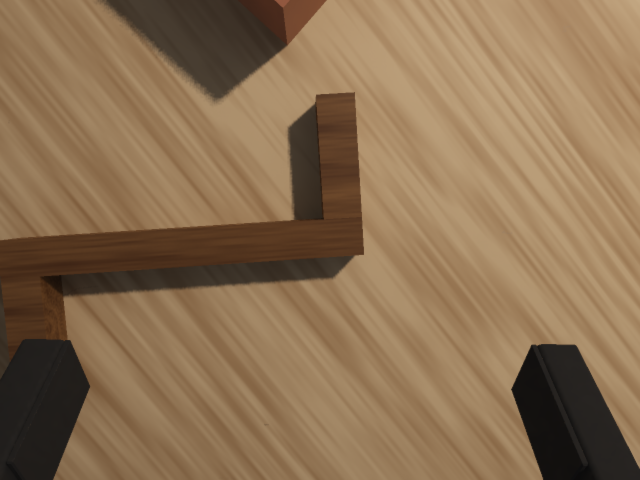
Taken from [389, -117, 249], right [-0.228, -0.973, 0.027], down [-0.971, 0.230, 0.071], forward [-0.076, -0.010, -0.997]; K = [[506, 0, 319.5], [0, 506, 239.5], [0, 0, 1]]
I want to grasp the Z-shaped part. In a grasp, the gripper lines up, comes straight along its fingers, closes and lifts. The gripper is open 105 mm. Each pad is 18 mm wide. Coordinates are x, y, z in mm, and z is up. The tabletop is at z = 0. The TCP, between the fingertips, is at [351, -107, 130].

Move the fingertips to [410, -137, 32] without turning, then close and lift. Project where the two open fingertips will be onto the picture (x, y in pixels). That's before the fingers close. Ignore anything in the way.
[217, 139] and [463, 145]

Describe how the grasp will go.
The fingers miss it, and close on air.
